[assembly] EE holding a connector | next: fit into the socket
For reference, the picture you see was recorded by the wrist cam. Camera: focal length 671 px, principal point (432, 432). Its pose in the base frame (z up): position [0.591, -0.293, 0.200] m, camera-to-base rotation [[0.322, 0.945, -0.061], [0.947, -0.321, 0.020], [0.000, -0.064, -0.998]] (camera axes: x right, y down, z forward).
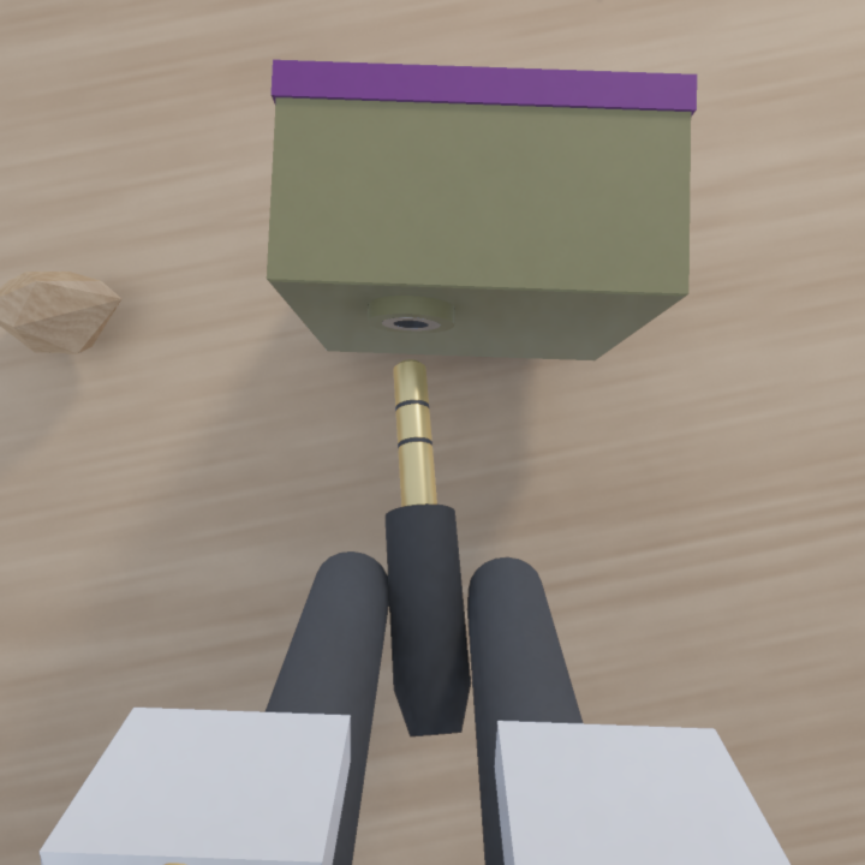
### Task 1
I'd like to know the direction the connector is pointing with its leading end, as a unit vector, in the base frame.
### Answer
[-0.91, 0.23, -0.34]
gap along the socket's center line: 8 mm

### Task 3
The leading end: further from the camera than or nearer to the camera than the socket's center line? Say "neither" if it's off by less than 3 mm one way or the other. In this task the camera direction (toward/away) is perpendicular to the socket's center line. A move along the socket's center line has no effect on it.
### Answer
neither

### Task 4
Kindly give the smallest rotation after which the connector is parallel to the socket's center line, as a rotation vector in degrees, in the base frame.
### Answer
[7, 19, -6]

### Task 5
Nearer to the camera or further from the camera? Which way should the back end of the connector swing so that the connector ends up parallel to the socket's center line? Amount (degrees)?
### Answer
further, 20 degrees
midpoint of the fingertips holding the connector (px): (428, 596)
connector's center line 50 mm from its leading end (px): (428, 632)

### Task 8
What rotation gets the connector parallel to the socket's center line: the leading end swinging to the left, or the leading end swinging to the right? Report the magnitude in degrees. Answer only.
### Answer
right, 6 degrees
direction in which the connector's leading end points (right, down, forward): [-0.08, -0.91, 0.40]
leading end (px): (409, 365)
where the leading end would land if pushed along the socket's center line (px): (410, 324)
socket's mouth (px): (410, 324)
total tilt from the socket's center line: 21 degrees
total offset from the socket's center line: 0 mm
